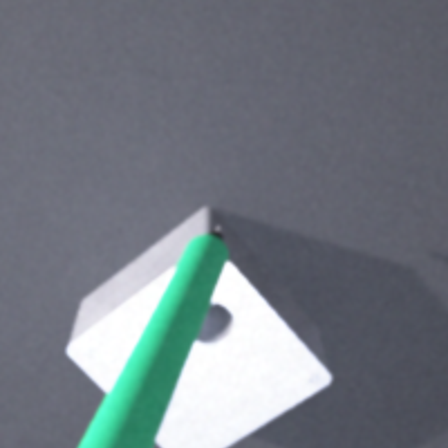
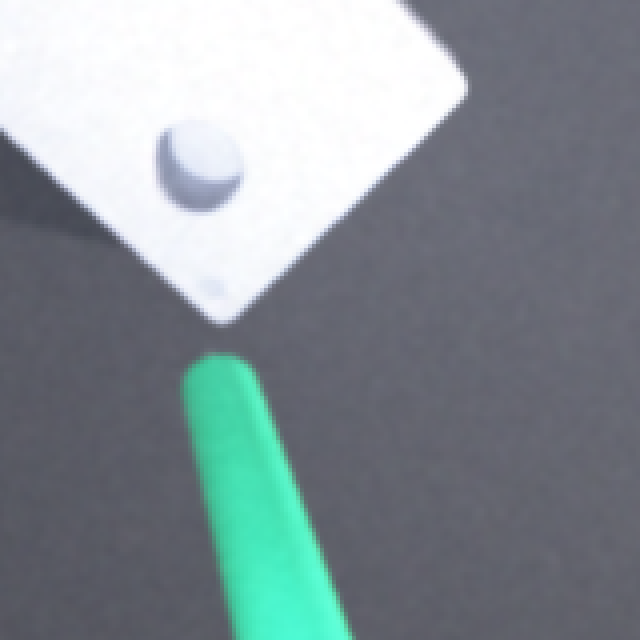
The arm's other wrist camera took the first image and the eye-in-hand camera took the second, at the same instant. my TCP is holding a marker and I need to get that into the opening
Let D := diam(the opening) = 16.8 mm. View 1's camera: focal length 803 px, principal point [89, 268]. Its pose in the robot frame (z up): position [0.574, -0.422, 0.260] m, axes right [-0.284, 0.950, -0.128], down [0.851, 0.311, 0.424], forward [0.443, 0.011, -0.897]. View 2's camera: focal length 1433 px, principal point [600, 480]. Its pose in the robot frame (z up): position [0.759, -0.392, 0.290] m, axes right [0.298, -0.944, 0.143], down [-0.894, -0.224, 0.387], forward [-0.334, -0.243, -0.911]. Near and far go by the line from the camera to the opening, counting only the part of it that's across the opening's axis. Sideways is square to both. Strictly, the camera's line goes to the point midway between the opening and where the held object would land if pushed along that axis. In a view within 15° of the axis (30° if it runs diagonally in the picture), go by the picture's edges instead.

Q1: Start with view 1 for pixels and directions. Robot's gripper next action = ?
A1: Swing the marker's rear end 10.6° right, pivoting on its leading end. Shift the marker 3.6 mm left and 35.7 mm away from the camera. Then push it straight in.
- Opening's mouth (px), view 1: [210, 323]
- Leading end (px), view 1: [218, 229]
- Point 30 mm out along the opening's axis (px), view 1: [211, 370]
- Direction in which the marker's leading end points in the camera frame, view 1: [0.31, -0.41, 0.86]
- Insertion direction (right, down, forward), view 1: [0.13, -0.42, 0.90]
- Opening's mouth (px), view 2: [195, 167]
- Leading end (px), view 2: [209, 356]
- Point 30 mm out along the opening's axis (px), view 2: [175, 202]
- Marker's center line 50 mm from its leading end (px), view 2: [236, 447]
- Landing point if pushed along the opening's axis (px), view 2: [210, 353]
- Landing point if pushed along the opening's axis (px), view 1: [218, 227]
